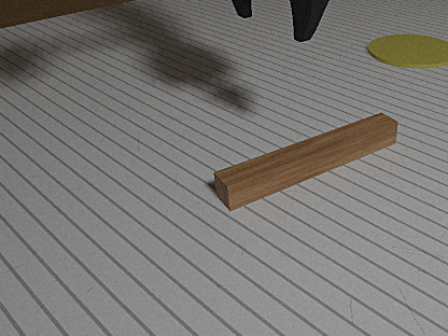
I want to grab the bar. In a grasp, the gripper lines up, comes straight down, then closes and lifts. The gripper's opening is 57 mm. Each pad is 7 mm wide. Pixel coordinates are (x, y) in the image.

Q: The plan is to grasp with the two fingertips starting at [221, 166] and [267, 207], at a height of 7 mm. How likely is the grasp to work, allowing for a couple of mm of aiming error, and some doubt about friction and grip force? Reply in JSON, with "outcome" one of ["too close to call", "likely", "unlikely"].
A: {"outcome": "likely"}
